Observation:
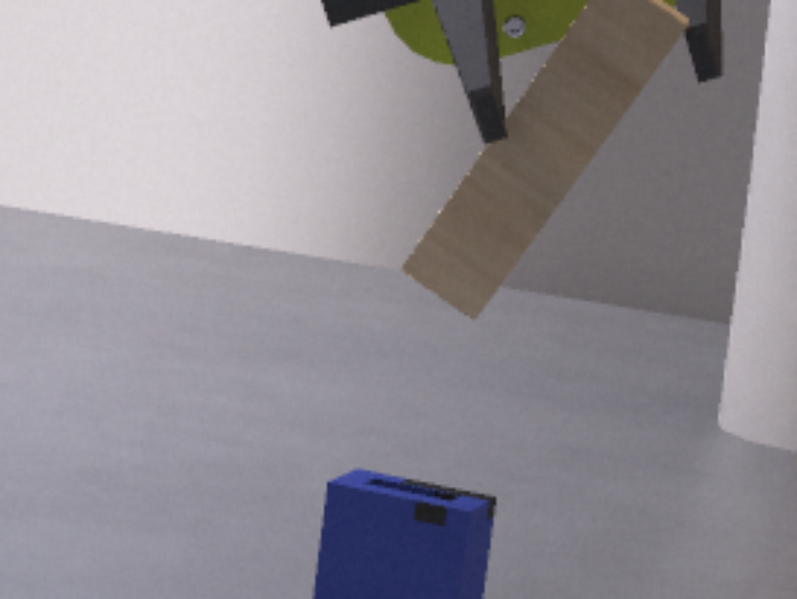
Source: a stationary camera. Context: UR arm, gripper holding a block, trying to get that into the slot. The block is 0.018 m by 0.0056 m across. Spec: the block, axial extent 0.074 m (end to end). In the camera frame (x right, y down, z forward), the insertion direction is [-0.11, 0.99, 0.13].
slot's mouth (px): [412, 489]
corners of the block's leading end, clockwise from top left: [406, 264], [476, 313], [472, 320], [401, 271]
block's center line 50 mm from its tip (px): [580, 94]
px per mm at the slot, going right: 5.0
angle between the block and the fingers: 89°
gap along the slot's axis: 40.4 mm
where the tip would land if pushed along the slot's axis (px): [414, 488]
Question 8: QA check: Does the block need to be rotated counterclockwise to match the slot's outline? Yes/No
No
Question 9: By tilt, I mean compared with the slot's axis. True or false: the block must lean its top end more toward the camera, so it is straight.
False
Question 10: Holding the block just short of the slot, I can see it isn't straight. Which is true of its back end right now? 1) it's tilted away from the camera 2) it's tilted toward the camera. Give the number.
2
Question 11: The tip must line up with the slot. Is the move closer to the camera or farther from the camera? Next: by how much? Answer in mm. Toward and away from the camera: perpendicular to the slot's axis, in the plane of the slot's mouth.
Can't tell exactly from this view: somewhere between 6.0 mm closer and 6.0 mm farther. A closer look or another angle would help.
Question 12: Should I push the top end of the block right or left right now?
Left
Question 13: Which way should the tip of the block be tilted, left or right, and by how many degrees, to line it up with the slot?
Right, 26 degrees
